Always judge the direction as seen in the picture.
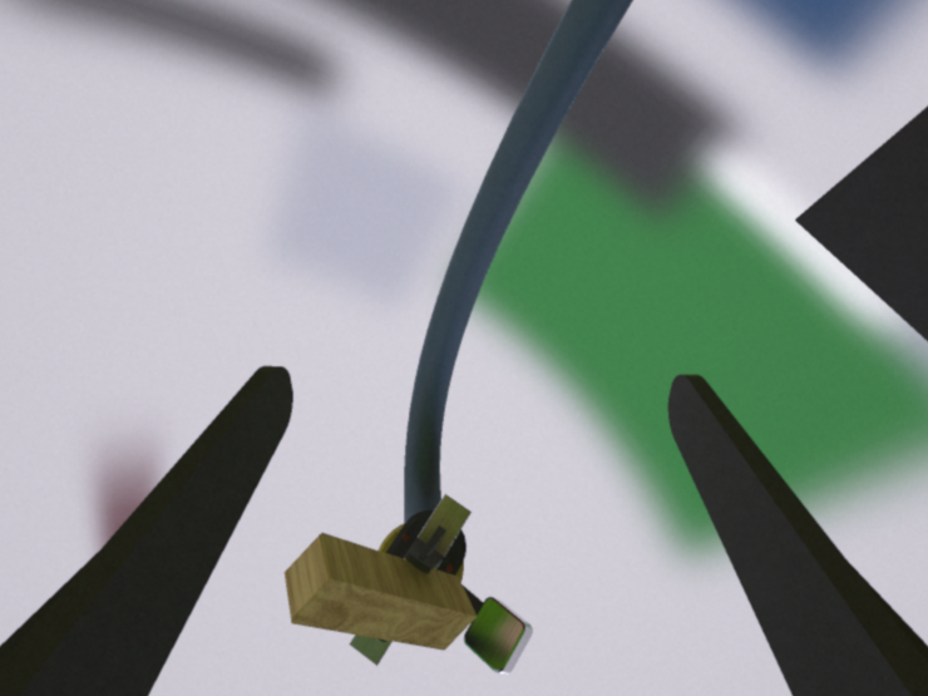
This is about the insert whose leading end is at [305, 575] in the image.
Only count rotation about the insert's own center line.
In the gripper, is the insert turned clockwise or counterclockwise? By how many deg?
21.2° clockwise
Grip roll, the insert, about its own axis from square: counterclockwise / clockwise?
Clockwise
